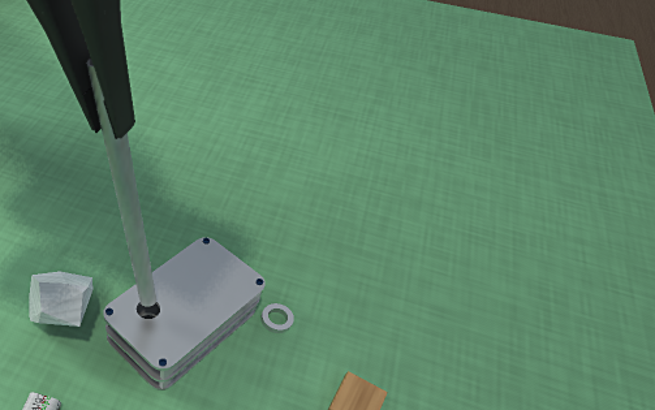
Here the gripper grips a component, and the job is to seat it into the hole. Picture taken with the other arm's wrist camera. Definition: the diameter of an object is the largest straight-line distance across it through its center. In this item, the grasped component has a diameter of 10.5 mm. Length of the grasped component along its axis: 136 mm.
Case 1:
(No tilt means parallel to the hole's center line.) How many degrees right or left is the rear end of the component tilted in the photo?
8° left.

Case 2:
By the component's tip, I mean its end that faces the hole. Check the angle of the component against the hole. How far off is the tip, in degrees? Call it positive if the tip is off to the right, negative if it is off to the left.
+8°

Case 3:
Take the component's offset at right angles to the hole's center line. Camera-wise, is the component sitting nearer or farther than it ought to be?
nearer

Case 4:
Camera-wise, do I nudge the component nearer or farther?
farther

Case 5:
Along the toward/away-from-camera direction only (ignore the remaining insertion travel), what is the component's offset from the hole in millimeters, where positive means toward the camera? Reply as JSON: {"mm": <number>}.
{"mm": 3.1}

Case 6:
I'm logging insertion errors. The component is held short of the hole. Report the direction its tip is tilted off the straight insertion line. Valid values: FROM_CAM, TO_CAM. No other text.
TO_CAM

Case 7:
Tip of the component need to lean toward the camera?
No

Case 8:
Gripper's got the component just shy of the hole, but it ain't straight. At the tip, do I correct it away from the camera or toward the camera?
Away
